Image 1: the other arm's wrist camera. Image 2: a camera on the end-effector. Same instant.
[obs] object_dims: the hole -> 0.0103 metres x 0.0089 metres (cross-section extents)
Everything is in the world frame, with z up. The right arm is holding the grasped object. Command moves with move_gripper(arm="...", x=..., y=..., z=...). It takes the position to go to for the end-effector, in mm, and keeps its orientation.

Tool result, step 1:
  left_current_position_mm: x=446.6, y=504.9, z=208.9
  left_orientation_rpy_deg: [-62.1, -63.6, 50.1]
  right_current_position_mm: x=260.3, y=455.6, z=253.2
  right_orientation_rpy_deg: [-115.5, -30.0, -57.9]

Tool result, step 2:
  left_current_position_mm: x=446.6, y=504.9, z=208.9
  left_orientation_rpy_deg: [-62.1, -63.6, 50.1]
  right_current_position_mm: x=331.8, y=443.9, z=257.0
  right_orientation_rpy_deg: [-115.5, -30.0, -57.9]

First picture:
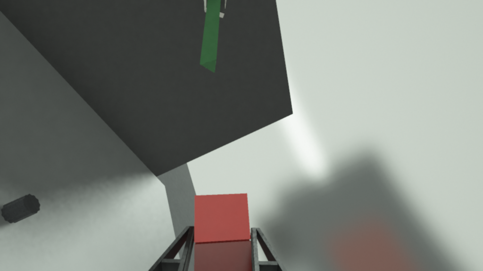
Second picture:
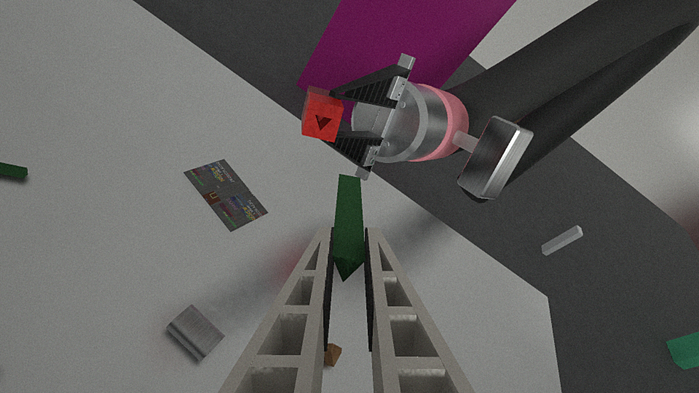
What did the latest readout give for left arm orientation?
[-62.1, -63.6, 50.1]

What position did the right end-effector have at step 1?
x=260.3, y=455.6, z=253.2

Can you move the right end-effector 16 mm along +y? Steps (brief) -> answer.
Now at x=331.8, y=443.9, z=257.0
Move by x=0.0, y=16.0, z=0.0
x: 331.8 + 0.0 = 331.8
y: 443.9 + 16.0 = 459.9
z: 257.0 + 0.0 = 257.0
Final answer: move_gripper(arm="right", x=331.8, y=459.9, z=257.0)
